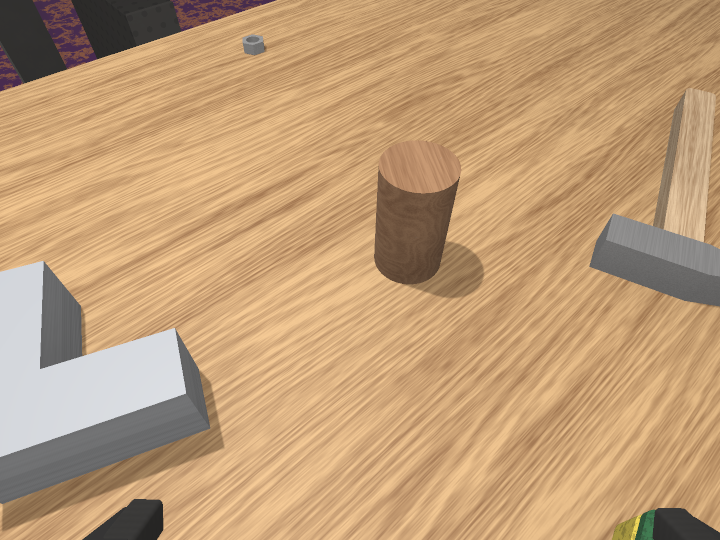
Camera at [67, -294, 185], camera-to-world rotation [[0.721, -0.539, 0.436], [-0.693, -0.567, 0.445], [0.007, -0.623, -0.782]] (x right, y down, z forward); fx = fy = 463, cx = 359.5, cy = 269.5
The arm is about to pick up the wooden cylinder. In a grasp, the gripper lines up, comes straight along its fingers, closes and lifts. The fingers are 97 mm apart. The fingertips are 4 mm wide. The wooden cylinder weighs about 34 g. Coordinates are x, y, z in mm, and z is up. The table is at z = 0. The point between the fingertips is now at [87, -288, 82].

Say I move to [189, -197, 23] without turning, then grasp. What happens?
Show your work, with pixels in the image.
Open fingertips: [299, 225] and [501, 228]
Their height above the table: 23 mm
Way in: clear.
The fingers overlap it by 26 mm from their tips.
Width at the pads: 34 mm
Once gripped, the pads press on it head-on.
Weight: about 34 g
Center of mass: [412, 216]
The pads can hold that.
Answer: It's held firmly, and lifts cleanly.

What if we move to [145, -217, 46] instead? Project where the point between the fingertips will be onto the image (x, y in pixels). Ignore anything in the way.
[364, 271]
